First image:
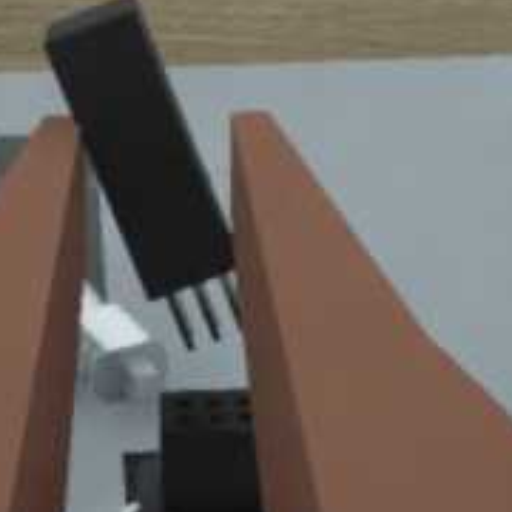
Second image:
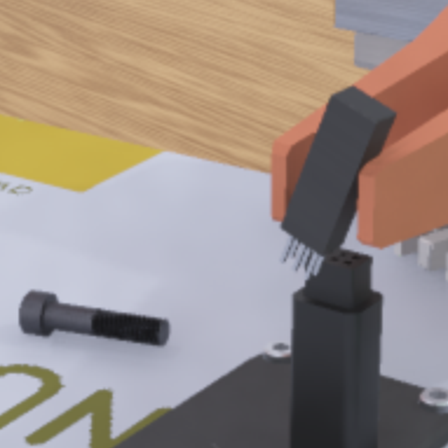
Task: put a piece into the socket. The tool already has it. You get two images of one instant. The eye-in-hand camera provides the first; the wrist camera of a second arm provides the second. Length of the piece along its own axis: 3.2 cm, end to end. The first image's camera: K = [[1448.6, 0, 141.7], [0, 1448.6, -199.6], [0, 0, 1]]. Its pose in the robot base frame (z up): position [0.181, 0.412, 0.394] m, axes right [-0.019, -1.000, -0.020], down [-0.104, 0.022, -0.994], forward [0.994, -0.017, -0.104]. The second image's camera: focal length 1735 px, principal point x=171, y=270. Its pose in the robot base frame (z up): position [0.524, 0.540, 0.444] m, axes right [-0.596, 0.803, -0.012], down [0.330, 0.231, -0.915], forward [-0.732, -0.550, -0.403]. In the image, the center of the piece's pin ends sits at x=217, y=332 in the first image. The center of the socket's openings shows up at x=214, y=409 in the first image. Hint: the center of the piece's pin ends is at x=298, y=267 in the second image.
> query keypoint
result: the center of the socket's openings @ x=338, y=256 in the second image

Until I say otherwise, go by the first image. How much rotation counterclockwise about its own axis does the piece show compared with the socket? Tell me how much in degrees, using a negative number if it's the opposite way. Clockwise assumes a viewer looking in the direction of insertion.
-1.3
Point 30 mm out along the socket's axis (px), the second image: x=343, y=83
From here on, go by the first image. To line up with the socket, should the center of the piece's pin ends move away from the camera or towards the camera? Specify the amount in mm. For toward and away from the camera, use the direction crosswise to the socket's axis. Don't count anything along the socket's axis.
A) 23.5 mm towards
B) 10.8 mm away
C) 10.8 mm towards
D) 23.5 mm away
C
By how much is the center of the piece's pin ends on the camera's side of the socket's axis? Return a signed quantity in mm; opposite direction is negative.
-10.8
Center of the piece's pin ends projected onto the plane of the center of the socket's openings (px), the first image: x=217, y=348
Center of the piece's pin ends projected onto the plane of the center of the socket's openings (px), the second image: x=298, y=276
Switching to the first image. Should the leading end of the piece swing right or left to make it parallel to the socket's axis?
Left
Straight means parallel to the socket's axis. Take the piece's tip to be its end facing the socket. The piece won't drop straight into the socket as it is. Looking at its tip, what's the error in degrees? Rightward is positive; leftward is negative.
+20.3°
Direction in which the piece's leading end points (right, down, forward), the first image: [0.37, 0.92, 0.10]
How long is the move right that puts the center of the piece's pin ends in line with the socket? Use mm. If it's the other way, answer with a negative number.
-0.3
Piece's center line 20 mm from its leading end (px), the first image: x=137, y=136
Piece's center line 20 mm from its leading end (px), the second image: x=339, y=167
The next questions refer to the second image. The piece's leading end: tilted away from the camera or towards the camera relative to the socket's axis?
Away
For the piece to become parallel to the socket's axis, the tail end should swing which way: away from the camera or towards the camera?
Away
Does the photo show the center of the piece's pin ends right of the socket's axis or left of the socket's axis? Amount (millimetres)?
6.4 mm left
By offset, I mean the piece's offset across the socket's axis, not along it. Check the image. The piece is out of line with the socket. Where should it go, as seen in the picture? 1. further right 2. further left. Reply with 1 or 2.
1
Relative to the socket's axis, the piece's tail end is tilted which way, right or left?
Right
